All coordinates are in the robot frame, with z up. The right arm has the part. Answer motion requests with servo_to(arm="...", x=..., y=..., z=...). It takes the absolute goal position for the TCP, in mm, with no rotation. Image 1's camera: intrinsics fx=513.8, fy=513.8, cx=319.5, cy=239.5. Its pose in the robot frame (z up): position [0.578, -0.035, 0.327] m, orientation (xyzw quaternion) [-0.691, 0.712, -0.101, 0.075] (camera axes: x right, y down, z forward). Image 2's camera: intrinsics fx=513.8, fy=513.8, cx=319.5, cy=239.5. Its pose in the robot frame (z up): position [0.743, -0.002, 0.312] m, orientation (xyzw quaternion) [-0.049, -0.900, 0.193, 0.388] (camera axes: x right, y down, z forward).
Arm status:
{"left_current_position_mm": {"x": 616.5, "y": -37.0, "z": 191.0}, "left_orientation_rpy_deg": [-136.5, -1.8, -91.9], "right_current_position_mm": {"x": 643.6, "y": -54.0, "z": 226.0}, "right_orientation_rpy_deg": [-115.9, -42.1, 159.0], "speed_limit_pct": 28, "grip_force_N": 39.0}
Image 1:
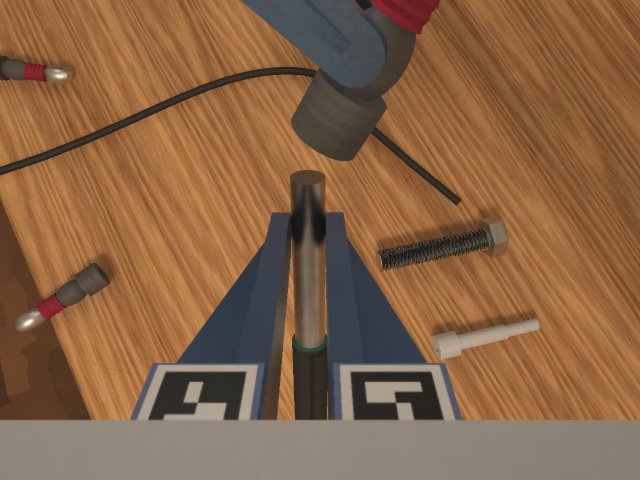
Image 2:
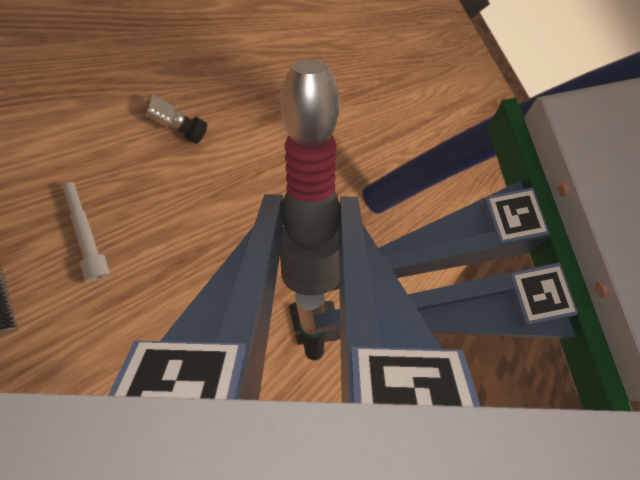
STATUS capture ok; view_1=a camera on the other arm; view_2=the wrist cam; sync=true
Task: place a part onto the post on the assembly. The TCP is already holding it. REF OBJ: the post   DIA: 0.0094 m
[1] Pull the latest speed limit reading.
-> 28%
